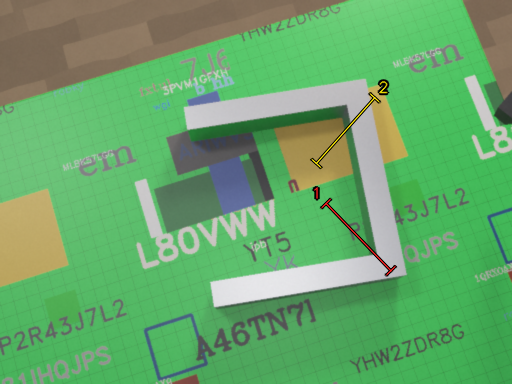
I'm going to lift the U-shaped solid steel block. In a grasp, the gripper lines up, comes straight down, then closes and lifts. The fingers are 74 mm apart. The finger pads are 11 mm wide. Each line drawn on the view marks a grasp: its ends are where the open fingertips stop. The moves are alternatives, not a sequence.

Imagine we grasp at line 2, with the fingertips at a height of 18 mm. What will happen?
It swings in the fingers, since they grip too far from its center of mass.

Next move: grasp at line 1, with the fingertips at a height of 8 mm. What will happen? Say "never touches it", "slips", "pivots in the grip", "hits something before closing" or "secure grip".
hits something before closing
